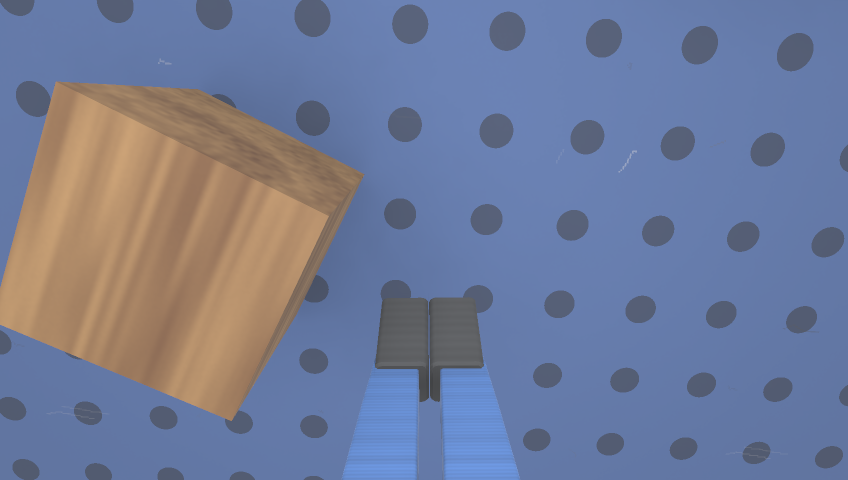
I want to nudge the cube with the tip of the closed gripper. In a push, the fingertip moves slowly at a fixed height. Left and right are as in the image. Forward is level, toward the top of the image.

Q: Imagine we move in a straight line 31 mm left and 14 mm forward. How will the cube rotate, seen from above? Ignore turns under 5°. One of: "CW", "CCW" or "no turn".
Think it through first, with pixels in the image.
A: The push goes from [428, 315] to [278, 256].
In the image, it goes mostly left.
The center of mass is at [212, 233]. Projected to the push's height, it's at [217, 230].
The push's line passes through the center of mass.
Pushing left, through the center of mass, slides it with almost no turn.
Answer: no turn

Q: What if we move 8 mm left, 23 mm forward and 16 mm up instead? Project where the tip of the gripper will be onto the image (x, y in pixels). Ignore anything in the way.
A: [384, 235]

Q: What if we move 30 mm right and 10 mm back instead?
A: [565, 357]
